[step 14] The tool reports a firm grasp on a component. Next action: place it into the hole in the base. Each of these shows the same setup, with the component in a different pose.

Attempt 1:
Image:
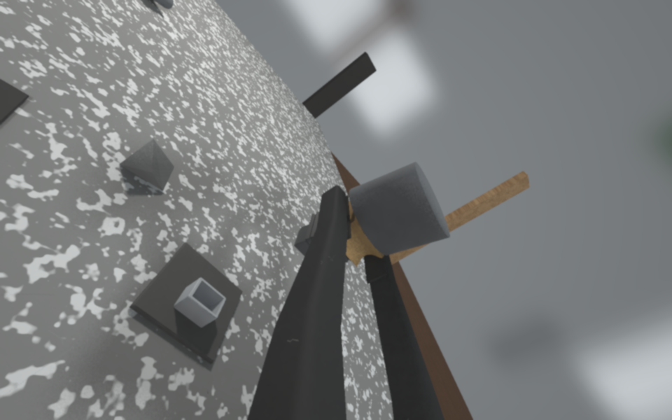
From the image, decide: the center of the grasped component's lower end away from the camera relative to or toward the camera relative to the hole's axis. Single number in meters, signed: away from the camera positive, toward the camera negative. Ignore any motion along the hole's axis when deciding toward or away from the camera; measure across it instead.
-0.0013

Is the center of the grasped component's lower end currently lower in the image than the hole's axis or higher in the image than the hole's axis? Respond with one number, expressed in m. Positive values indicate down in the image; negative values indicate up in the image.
+0.0047

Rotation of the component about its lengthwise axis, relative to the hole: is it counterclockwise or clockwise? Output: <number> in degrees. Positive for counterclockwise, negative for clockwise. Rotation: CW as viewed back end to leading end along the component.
+8

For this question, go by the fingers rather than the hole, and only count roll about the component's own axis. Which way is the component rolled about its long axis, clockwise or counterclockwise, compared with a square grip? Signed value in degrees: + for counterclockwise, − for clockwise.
-1

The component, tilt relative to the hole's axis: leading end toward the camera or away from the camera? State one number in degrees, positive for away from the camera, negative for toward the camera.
+10

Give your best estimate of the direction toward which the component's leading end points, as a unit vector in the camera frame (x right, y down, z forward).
[-0.84, 0.33, 0.43]

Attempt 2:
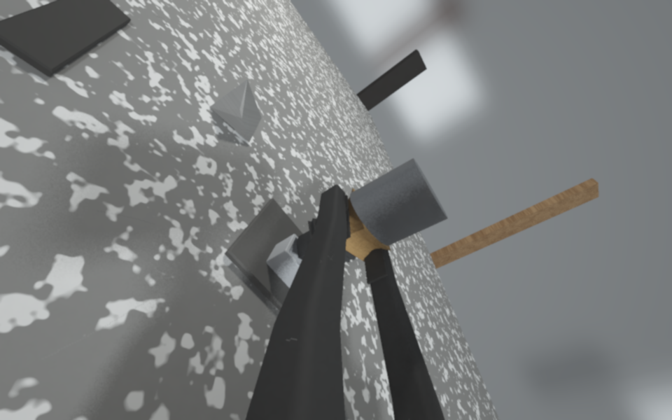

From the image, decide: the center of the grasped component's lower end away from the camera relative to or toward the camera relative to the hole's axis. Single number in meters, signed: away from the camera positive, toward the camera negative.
+0.0019

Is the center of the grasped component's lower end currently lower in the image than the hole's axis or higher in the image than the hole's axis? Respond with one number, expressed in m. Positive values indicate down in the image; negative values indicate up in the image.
-0.0009

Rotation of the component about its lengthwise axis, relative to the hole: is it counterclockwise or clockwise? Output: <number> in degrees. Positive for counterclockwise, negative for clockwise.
+32

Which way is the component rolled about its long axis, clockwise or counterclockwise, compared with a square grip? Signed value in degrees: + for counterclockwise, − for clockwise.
+19

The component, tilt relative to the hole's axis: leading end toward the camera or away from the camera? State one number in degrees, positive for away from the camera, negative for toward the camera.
-1

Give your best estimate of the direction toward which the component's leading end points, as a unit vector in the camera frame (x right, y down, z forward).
[-0.82, 0.45, 0.34]

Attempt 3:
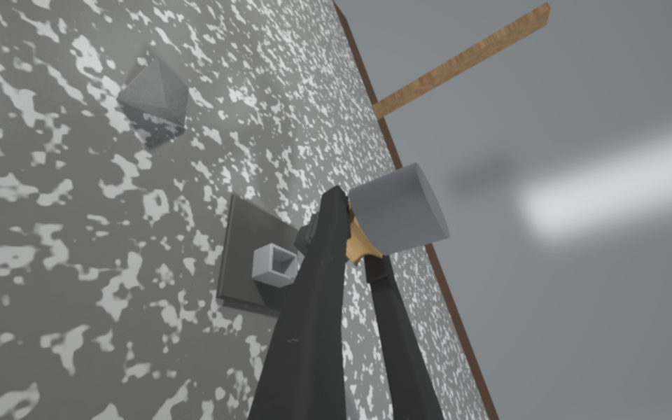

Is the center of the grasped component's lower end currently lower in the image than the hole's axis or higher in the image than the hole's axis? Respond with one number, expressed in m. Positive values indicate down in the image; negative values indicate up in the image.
-0.0044

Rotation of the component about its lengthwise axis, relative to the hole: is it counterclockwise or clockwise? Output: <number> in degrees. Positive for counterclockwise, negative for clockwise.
-19

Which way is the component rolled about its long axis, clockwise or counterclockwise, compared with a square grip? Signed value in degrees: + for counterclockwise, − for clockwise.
0

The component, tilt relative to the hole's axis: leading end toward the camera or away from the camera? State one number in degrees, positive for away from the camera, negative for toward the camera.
0

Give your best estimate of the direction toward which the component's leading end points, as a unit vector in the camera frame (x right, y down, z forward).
[-0.84, 0.32, 0.44]

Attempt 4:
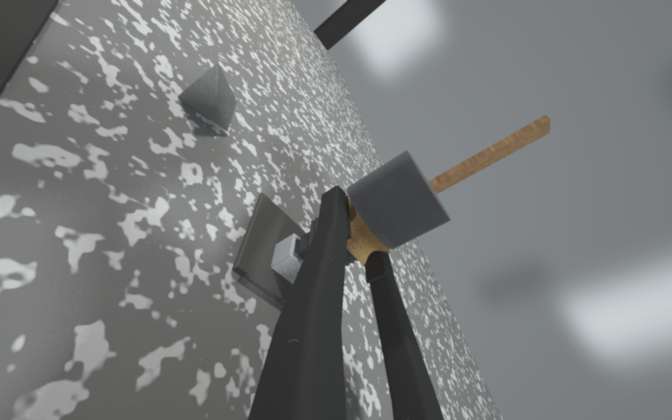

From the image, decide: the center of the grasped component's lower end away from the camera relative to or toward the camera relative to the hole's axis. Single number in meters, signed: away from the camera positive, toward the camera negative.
0.0000

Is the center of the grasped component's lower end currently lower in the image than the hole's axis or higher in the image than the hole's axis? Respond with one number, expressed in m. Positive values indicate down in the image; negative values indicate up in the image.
0.0000

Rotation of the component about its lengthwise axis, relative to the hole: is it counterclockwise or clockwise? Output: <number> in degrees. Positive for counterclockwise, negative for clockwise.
0

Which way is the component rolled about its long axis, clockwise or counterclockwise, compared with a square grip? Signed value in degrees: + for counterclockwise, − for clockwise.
0

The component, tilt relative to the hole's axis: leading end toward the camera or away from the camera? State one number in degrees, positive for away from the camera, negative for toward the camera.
0

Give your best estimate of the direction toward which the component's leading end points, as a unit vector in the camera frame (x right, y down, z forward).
[-0.80, 0.48, 0.35]

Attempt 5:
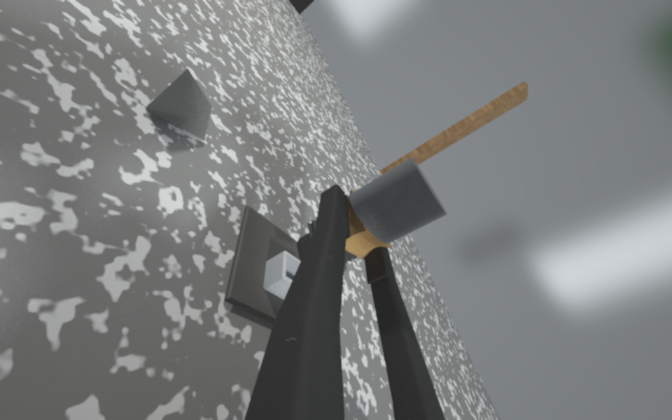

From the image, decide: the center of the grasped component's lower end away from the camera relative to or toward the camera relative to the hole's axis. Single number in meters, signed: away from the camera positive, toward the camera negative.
+0.0035

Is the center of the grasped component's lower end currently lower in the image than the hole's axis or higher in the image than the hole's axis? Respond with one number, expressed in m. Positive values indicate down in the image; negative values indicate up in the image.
-0.0054

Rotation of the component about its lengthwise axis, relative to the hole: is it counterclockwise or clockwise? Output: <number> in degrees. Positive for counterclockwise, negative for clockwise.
+15

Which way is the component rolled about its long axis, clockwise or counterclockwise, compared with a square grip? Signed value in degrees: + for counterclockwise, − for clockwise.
+23

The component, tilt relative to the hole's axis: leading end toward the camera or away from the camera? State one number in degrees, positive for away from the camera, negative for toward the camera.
-1

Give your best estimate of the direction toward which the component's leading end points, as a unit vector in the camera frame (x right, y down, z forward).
[-0.81, 0.48, 0.34]

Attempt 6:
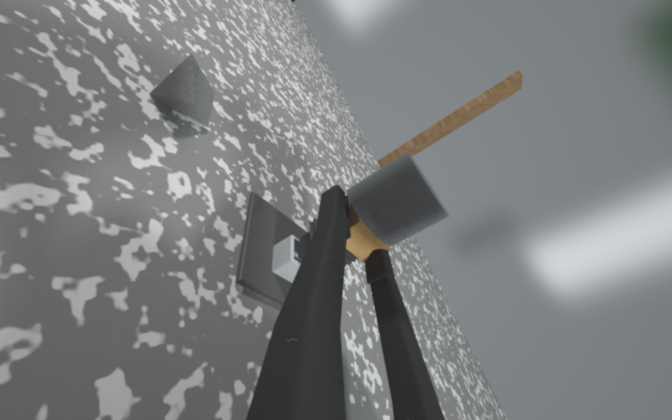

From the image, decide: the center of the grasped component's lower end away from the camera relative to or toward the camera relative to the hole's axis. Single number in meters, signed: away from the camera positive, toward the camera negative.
-0.0004

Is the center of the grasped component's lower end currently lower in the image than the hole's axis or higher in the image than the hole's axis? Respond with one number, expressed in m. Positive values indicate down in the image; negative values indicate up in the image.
+0.0002

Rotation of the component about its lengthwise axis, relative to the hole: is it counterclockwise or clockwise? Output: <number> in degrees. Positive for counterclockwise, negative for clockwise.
0

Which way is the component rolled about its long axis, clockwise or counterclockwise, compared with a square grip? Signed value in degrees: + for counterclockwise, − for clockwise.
+9

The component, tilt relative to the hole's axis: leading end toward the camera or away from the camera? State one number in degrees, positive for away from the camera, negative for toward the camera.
0

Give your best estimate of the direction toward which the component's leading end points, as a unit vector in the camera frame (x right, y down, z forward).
[-0.80, 0.49, 0.35]

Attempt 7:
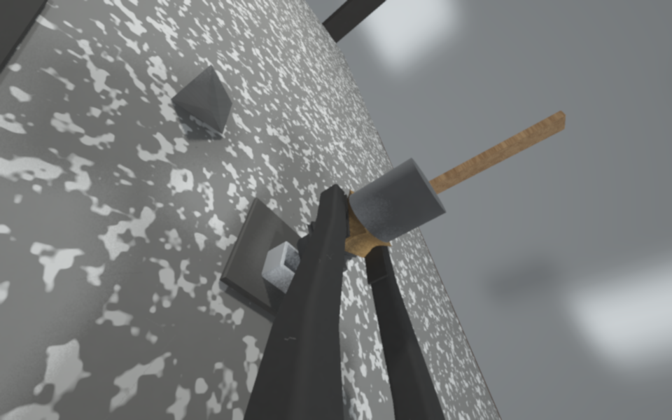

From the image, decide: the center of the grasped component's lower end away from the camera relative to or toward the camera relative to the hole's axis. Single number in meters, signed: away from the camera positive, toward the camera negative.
+0.0038

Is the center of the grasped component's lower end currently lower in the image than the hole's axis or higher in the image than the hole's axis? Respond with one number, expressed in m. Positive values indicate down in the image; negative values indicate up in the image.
-0.0019

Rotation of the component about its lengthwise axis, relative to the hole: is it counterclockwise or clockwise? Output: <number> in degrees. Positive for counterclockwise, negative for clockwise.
+27

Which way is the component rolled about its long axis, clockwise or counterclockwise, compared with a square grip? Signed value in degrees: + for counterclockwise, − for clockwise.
+27

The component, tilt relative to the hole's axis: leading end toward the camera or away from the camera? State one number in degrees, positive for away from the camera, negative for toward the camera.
-2

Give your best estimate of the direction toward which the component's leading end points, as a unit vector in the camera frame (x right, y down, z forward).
[-0.80, 0.48, 0.35]

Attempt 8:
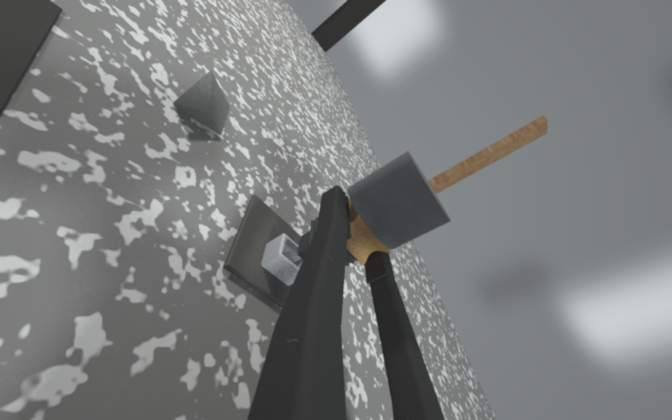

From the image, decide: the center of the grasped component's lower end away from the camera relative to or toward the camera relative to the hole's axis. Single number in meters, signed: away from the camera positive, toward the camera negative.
-0.0043

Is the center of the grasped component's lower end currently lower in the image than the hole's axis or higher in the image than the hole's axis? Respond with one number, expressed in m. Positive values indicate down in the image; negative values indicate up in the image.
+0.0031

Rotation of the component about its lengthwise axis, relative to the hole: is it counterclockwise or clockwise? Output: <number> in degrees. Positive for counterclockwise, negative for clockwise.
+1

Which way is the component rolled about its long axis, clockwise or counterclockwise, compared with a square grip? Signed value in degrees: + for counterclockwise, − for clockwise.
+1

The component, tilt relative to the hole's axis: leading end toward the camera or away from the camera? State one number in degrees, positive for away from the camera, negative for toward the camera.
0

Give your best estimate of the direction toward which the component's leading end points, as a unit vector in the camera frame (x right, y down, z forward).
[-0.81, 0.48, 0.35]
